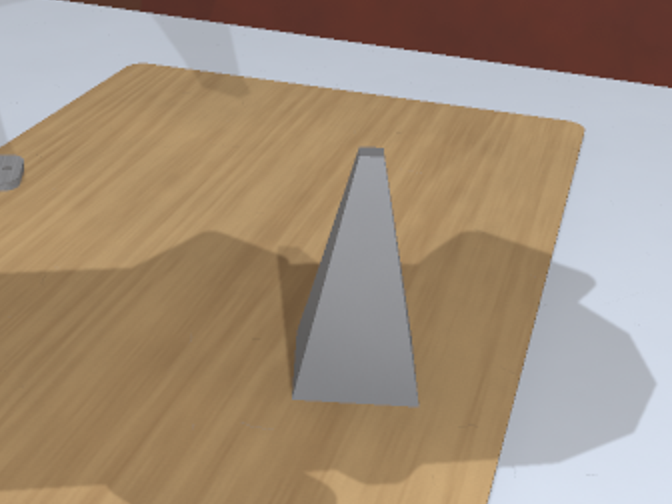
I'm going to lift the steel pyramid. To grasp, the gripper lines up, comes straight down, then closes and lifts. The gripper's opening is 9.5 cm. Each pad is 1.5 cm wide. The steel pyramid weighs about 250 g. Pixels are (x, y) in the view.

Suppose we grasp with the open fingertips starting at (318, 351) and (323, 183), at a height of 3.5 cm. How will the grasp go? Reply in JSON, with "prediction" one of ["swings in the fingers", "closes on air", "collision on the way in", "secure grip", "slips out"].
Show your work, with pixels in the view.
Way in: clear.
The fingers overlap it by 2.9 cm from their tips.
Width at the pads: 1.9 cm
Once gripped, the pads press on it about 10° from head-on.
Weight: about 250 g
Center of mass: (359, 308), 0.7 cm horizontally from the middle of where it's gripped
The pads can hold that.
Answer: {"prediction": "secure grip"}
